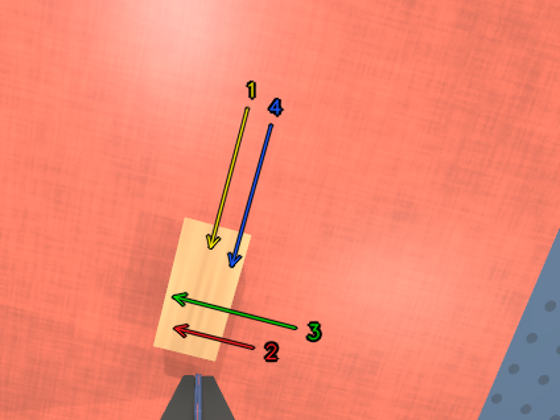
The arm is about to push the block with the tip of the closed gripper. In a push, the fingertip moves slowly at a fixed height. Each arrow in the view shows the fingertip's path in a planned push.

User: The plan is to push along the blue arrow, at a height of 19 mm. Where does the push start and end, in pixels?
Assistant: From (271, 125) to (231, 265)

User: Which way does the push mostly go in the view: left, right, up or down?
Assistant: down

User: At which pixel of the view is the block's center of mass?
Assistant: (200, 287)

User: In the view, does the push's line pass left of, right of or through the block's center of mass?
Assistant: Right of it

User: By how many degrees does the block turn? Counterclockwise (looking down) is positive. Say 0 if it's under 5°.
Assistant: -10
